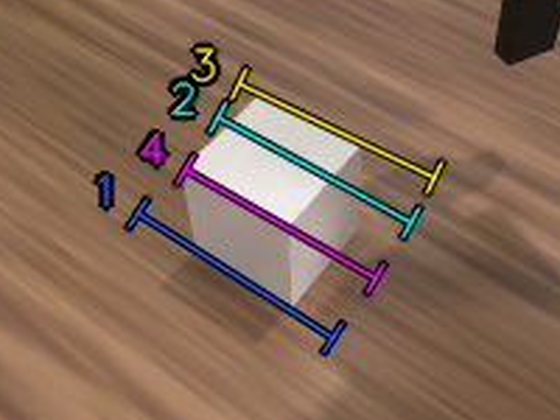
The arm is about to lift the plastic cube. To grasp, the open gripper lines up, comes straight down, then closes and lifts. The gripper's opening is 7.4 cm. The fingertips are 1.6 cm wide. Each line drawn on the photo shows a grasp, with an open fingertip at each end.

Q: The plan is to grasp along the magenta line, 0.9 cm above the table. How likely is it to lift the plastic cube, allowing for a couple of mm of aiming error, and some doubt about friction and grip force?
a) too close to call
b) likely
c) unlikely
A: b
